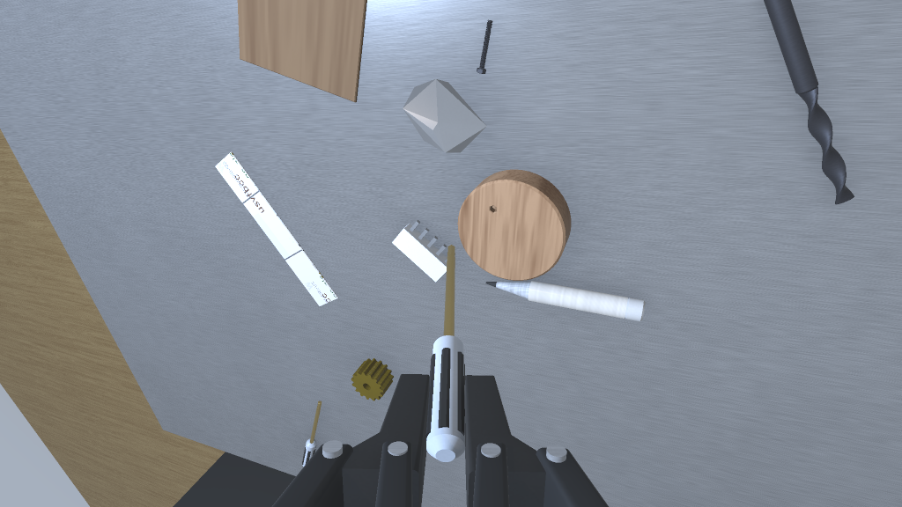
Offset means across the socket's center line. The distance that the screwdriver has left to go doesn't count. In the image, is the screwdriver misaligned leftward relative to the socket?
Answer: Yes
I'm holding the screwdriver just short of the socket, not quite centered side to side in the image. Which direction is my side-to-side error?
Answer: Leftward.
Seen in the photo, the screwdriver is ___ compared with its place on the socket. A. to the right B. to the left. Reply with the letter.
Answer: B
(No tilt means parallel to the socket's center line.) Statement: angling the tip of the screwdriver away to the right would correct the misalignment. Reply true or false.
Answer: true
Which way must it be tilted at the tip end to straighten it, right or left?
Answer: right
